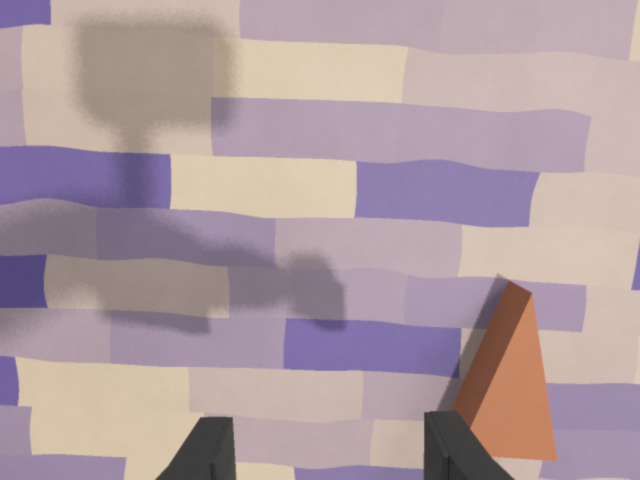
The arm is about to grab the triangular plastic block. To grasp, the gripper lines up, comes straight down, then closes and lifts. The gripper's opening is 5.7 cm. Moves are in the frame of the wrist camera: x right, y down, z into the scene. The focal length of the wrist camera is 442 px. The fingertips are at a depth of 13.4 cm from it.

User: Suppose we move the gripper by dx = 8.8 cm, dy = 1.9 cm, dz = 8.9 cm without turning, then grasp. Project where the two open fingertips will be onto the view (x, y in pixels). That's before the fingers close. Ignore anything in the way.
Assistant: (443, 405) and (557, 402)

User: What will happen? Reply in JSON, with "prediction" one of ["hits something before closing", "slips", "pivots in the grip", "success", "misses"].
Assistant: {"prediction": "success"}

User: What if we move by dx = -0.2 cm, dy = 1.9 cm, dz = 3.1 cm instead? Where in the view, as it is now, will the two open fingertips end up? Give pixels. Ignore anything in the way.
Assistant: (245, 463) and (398, 459)
